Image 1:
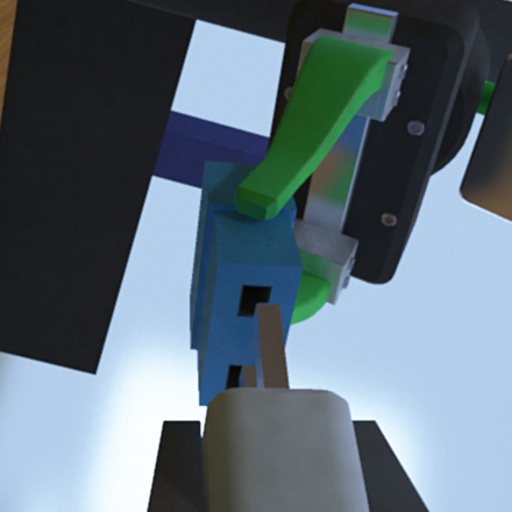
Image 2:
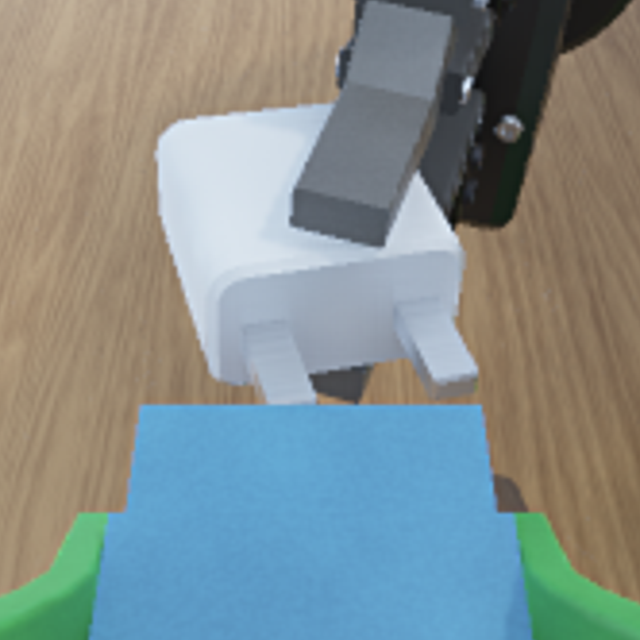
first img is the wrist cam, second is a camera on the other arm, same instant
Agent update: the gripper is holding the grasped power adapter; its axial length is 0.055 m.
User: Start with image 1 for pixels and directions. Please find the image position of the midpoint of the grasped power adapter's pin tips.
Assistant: (257, 342)
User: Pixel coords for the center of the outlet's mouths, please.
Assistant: (246, 342)
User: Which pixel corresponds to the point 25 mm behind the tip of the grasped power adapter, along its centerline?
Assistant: (269, 484)
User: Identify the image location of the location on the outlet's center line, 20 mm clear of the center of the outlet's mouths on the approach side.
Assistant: (257, 424)
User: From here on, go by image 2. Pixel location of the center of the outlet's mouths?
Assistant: (311, 451)
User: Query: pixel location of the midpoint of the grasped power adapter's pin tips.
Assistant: (376, 402)
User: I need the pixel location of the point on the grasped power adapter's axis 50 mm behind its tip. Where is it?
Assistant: (278, 183)
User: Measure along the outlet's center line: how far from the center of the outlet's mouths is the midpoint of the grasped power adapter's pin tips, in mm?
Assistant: 8.5 mm
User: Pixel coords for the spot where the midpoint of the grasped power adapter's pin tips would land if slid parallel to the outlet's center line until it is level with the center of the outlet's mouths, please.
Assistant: (378, 451)
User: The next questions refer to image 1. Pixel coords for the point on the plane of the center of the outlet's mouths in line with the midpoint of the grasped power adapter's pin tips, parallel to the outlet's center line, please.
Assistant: (252, 311)
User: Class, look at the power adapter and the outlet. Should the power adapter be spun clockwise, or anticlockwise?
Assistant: clockwise
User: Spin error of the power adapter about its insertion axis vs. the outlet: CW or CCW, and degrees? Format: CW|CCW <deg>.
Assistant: CCW 2
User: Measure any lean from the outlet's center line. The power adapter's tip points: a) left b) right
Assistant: b
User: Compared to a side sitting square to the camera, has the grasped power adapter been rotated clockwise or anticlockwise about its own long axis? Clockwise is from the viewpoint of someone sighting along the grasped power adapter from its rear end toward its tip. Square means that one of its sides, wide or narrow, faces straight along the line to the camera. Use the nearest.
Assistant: Clockwise
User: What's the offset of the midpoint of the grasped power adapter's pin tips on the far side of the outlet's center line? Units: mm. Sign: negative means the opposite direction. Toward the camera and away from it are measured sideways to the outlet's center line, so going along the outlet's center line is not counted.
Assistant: -8.2
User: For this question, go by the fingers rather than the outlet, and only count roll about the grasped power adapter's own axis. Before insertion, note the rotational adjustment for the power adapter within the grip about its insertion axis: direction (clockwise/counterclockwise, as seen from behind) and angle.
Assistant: Counterclockwise, 3°
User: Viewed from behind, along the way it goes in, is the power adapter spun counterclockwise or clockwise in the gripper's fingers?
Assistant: clockwise
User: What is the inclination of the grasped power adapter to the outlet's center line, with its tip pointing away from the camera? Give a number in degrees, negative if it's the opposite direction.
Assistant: -15
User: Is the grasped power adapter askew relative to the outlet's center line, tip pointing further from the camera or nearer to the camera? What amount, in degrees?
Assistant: Nearer, 15°
